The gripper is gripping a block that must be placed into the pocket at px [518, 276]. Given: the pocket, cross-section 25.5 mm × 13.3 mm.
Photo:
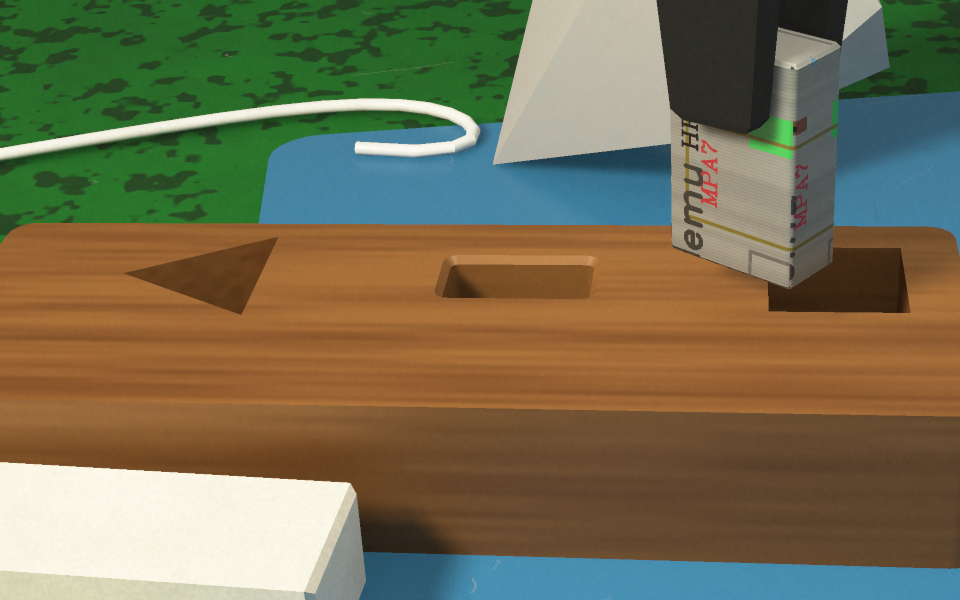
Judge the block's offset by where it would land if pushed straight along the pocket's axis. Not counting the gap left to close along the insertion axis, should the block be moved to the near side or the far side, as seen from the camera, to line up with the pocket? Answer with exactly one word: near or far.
far
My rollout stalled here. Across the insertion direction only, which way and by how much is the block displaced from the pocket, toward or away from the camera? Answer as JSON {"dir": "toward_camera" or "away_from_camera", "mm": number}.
{"dir": "toward_camera", "mm": 9.8}
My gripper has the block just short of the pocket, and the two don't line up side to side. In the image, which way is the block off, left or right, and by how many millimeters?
Right, 39.4 mm
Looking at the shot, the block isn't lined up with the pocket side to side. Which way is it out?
Right
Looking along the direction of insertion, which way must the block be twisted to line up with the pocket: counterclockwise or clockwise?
counterclockwise
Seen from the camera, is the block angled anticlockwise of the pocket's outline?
No
